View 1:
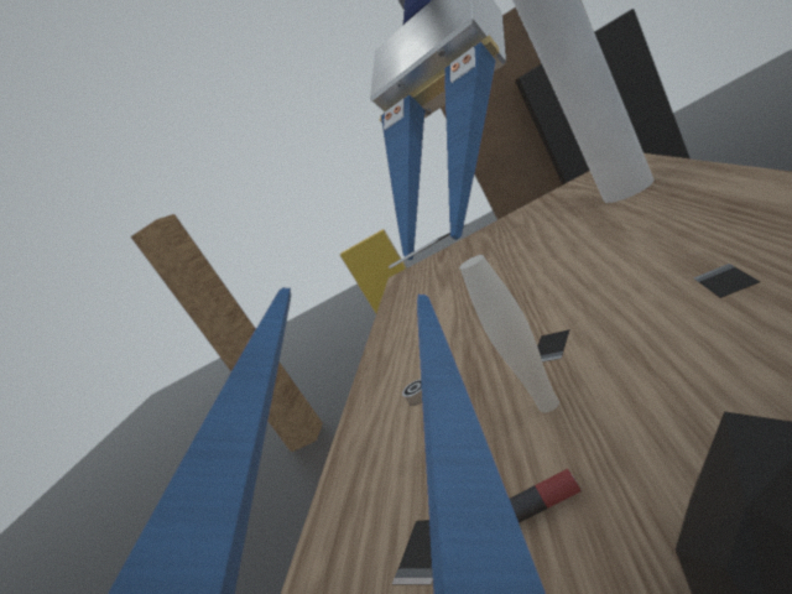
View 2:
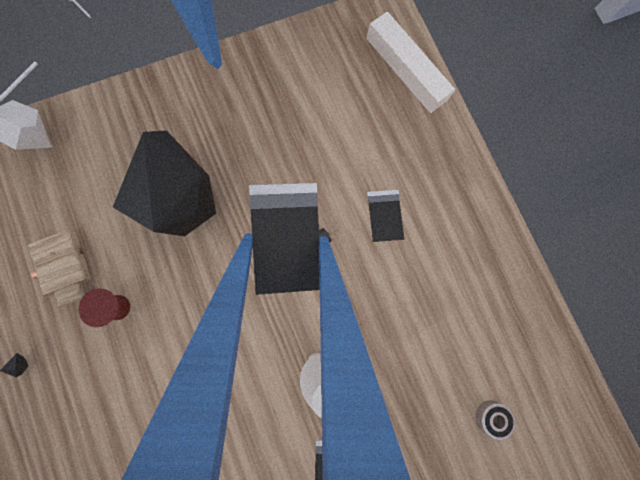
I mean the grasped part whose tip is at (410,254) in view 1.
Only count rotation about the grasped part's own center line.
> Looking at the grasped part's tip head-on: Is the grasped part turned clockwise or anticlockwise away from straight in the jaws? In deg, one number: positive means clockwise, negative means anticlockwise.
-5
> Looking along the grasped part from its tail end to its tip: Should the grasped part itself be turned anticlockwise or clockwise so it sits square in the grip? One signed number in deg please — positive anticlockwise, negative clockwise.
+5
